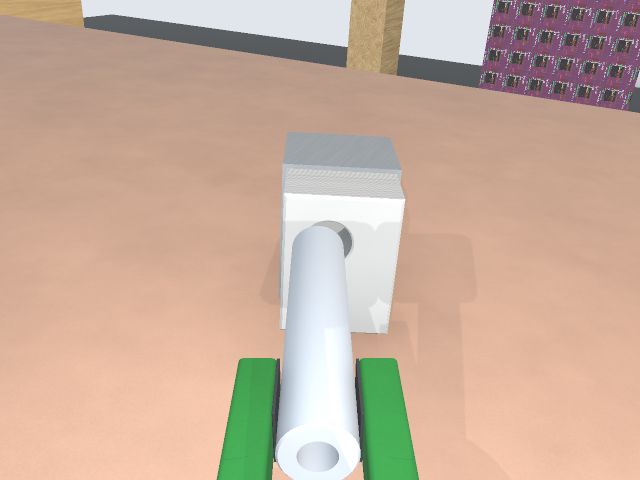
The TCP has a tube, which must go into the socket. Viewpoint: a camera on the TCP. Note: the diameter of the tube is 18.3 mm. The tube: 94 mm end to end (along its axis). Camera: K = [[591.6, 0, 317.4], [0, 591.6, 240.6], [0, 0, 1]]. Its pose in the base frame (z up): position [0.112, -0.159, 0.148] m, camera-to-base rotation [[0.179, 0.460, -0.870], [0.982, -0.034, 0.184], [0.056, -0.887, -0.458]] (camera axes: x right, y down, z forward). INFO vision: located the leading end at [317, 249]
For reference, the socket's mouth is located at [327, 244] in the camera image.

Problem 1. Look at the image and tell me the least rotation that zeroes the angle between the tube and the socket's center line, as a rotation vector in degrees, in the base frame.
[0, 0, 0]
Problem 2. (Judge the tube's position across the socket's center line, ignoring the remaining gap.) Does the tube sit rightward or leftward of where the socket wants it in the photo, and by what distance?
Leftward, 3.7 mm
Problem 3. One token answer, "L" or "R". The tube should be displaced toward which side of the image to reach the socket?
R
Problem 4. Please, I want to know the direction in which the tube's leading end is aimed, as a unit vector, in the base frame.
[-0.98, 0.18, 0.00]
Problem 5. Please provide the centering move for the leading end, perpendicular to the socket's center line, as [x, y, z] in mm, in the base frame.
[0.8, 4.1, -6.3]
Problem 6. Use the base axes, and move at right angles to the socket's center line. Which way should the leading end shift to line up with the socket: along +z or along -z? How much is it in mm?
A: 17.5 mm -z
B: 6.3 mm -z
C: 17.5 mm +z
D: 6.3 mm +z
B
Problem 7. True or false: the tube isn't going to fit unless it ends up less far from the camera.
False
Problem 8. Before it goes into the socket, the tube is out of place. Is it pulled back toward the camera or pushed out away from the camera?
Pulled back
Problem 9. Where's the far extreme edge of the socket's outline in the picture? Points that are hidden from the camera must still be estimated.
[328, 265]
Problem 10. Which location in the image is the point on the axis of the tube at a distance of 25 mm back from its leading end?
[317, 286]
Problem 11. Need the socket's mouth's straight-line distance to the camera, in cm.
22.7 cm
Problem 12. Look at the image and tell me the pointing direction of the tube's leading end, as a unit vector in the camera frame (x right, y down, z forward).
[0.00, -0.46, 0.89]
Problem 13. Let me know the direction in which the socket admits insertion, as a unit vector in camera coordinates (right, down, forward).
[0.00, -0.46, 0.89]
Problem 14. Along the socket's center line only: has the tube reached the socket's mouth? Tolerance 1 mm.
no
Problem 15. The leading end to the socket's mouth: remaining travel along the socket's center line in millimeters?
16.3 mm
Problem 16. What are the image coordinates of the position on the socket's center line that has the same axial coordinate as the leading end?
[328, 265]
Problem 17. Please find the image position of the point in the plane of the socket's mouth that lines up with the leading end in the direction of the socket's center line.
[317, 228]
